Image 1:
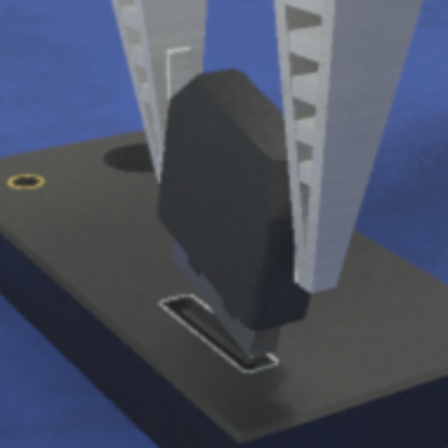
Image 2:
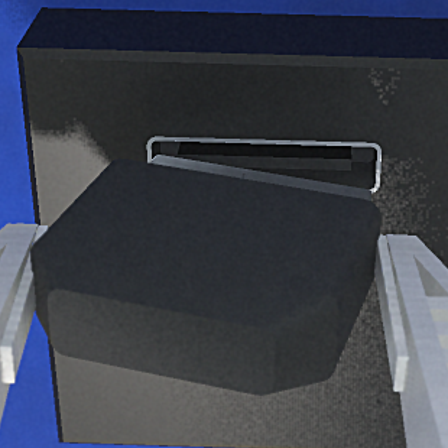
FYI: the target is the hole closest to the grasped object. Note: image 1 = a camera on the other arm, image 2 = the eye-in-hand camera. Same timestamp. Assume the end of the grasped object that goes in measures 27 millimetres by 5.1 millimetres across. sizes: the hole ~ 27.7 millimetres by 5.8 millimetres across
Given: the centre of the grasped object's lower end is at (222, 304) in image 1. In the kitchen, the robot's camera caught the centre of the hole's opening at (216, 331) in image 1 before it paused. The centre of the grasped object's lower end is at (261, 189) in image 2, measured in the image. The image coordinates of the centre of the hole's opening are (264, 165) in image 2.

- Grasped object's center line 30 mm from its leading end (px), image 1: (249, 140)
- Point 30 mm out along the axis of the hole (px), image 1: (217, 152)
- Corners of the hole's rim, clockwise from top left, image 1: (160, 302), (189, 295), (277, 362), (246, 372)
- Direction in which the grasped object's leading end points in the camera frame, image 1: [-0.14, 0.64, 0.75]
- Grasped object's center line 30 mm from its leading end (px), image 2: (175, 318)
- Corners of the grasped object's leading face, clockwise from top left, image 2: (156, 153), (372, 189), (369, 227), (156, 190)
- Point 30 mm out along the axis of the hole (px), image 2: (250, 291)
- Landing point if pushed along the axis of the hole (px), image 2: (263, 172)
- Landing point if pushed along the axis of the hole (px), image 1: (221, 330)
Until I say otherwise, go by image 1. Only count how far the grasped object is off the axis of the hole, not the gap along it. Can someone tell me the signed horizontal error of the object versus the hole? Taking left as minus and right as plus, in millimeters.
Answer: +0.9 mm
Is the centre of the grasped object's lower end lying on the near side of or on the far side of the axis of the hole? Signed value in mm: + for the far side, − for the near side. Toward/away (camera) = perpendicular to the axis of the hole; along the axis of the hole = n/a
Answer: 0.5
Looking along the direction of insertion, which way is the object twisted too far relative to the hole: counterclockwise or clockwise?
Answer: clockwise
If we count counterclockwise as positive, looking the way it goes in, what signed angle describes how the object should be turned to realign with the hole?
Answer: 2°
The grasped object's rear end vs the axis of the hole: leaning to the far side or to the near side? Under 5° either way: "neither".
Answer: Near side
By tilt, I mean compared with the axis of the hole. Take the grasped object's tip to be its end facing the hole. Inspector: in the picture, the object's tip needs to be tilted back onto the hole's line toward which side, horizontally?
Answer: Right
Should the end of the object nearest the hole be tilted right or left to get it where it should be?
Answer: right
